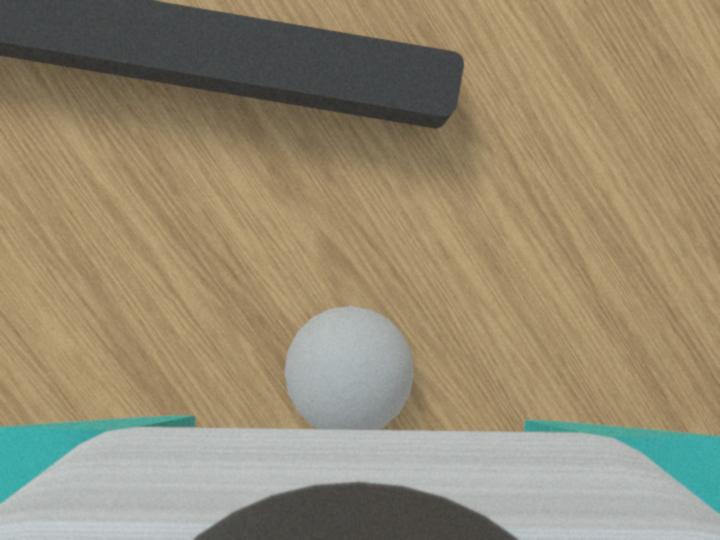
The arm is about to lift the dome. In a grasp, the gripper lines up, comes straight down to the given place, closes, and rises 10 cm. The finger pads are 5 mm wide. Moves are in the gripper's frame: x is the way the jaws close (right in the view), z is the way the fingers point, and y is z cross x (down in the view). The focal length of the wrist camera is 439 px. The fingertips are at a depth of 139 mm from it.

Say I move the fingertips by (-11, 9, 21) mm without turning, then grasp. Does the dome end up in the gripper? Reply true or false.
false

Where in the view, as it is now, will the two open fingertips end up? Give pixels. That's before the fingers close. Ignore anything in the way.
(188, 422) and (473, 426)

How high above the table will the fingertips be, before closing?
42 mm

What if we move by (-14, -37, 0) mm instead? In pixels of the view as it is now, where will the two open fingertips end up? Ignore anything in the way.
(148, 308) and (484, 312)

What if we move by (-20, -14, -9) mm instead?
(115, 390) and (468, 395)

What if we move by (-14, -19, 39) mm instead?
(197, 334) and (455, 338)

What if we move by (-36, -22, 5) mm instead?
(87, 349) and (409, 353)
